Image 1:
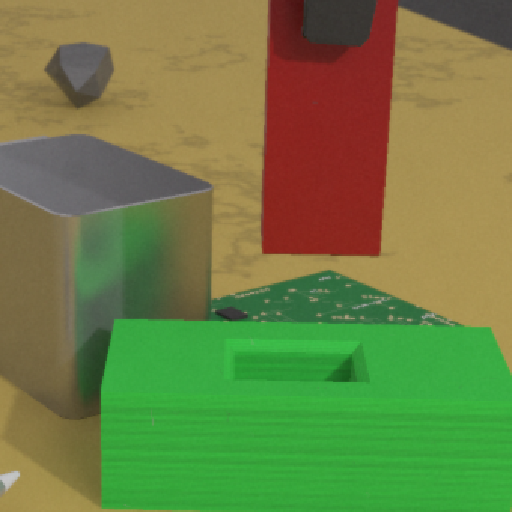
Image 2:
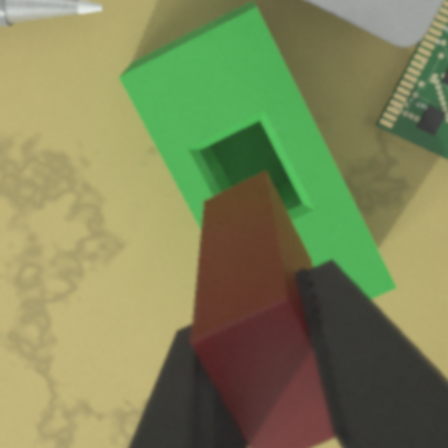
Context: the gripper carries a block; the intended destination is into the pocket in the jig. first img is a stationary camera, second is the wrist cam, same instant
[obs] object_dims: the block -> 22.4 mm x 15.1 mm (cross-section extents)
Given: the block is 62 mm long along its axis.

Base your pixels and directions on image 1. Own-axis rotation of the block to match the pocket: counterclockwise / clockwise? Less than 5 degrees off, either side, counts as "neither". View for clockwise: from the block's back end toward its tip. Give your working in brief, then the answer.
Across its tip, its midline runs from (261, 242) to (376, 244)
Matched to the pocket, that would run from (261, 242) to (376, 244)
So it's rolled about 0°
Answer: neither
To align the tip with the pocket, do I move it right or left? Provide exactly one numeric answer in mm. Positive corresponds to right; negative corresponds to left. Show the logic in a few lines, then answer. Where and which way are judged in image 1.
Tip at (318, 243), pocket at (295, 359)
Gap along the axis ≈ 25.2 mm
Pushed straight in, it lands at (312, 362)
Its miss has a component of 17.6 px right
Scale that way ≈ 4.98 px/mm
Offset = 17.6 / 4.98 = 3.5 mm
Answer: -3.5
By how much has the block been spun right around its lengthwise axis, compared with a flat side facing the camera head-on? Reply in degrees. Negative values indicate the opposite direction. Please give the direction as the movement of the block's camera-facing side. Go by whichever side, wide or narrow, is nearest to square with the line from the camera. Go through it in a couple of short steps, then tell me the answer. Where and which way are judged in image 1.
Across its tip, its midline runs from (261, 242) to (376, 244)
Square to the camera, that would run from (261, 240) to (376, 245)
So it's rolled about 4° right
Answer: 4
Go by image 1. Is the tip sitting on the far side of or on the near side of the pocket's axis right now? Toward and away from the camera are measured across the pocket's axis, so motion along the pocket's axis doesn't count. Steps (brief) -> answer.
Image 1: tip at (318, 243), pocket at (295, 359)
Image 2: tip at (257, 229), pocket at (251, 179)
Let g be the gap along the axis, d the offset away from image 1's camera, and s the offset to the right in image 1
s ≈ 3.5 mm
In image 1 it looks 22.9 mm out along the axis: 0.92 g + 0.39 d = 22.9
In image 2 it looks 0.2 mm across the axis (right is positive): 0.96 d + 0.29 s = 0.2
Solving: g = 25.3 mm, d = -0.8 mm
Answer: Near side
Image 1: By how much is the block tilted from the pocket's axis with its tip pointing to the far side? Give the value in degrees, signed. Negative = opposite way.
0
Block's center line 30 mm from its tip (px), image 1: (326, 90)
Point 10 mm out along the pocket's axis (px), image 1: (297, 313)
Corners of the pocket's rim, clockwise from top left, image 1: (234, 342), (352, 344), (359, 378), (234, 375)
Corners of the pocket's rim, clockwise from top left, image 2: (198, 152), (260, 121), (303, 206), (242, 235)
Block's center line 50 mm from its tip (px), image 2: (269, 344)
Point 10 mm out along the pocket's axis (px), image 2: (252, 191)
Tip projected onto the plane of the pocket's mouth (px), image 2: (253, 193)
